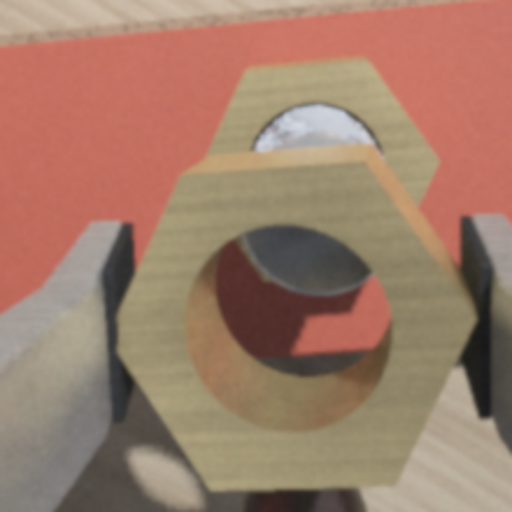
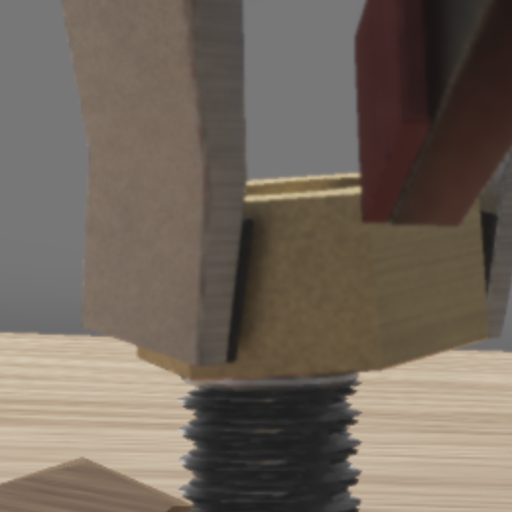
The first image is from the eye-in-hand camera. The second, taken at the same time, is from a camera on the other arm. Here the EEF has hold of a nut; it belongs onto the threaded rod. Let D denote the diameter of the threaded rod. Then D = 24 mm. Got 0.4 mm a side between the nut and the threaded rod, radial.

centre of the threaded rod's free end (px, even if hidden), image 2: (270, 366)
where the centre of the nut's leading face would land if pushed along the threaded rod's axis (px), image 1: (303, 282)

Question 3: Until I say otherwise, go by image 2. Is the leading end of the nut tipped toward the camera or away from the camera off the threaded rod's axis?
away

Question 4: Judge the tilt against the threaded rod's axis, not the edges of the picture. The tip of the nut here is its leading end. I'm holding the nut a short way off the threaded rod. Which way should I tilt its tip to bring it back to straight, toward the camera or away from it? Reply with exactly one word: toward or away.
toward
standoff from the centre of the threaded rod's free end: 3 mm
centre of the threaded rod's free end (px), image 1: (319, 215)
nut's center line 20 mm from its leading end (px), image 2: (298, 189)

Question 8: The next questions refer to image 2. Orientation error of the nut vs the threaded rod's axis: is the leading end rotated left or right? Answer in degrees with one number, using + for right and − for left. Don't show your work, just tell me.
4

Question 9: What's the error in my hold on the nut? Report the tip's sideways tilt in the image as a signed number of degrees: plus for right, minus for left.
4°
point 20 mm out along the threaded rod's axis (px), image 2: (269, 211)

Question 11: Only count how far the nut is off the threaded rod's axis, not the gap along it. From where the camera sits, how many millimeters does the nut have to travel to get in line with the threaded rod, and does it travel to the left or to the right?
5 mm, to the left

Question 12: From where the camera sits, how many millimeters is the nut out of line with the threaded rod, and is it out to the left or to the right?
5 mm, to the right
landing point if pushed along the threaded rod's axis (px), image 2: (310, 372)
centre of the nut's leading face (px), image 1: (303, 287)
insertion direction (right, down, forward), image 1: [0.07, -0.03, 1.00]
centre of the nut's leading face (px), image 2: (310, 349)
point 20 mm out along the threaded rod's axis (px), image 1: (322, 244)

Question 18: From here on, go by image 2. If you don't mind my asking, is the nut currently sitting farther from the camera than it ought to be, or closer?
closer
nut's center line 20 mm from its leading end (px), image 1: (287, 327)

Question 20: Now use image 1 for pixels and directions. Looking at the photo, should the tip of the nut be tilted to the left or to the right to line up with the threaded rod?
To the left.

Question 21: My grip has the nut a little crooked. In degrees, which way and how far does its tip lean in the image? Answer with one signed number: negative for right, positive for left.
-6°
